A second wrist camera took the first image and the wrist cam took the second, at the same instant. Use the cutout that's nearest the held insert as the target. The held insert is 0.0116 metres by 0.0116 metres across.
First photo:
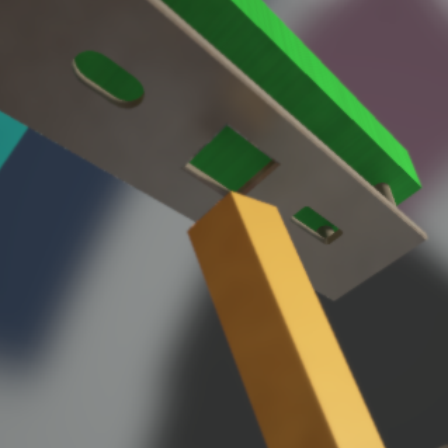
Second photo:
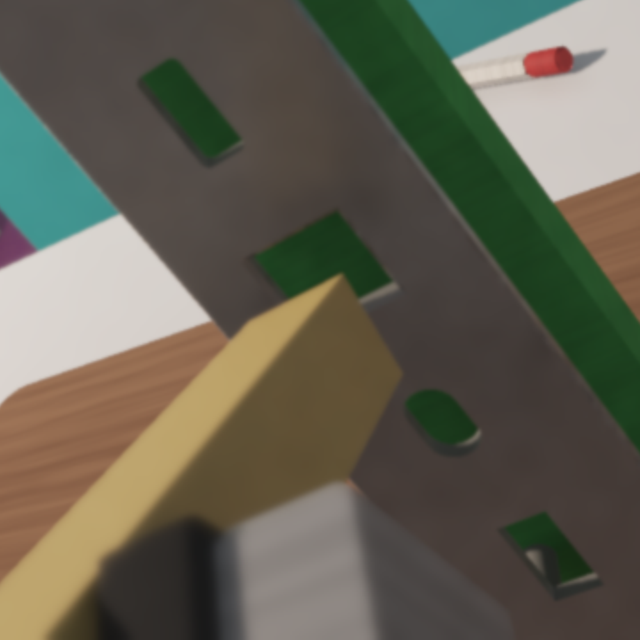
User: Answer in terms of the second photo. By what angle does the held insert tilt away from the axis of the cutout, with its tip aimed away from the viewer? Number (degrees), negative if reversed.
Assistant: 16
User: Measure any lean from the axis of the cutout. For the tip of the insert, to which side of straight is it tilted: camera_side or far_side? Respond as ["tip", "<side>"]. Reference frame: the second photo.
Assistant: ["tip", "far_side"]
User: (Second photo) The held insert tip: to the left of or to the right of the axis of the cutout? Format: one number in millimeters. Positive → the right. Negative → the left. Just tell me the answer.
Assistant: 1
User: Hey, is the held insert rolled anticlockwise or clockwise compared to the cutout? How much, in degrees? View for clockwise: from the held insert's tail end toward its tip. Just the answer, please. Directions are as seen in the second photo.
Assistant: 0°
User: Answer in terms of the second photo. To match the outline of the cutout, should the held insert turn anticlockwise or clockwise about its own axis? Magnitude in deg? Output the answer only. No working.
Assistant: 0°
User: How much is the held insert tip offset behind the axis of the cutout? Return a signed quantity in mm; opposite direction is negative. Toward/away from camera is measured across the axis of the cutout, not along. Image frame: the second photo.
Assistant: -1
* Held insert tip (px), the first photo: (231, 216)
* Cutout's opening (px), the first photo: (231, 166)
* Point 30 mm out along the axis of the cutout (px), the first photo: (241, 287)
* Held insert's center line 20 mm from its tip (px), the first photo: (271, 313)
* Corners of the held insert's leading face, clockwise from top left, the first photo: (190, 227), (229, 191), (270, 205), (233, 237)
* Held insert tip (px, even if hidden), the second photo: (325, 344)
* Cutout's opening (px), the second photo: (322, 276)
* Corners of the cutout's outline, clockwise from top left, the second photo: (247, 262), (337, 213), (399, 291), (309, 335)
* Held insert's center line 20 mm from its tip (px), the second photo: (269, 421)
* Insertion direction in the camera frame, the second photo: [0.20, -0.48, 0.85]
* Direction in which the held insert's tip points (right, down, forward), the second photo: [0.41, -0.20, 0.89]
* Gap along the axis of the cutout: 13 mm
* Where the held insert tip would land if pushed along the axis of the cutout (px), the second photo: (330, 273)
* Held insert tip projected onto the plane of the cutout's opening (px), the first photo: (227, 169)
